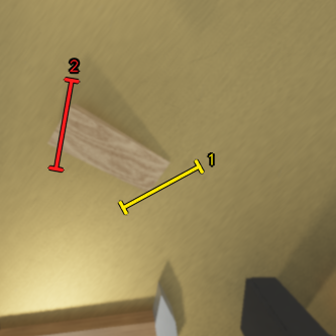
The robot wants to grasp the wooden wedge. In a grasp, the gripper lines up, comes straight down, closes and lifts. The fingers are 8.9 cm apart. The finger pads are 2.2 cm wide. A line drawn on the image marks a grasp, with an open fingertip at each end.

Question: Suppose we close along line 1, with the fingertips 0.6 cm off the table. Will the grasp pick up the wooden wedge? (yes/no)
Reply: no
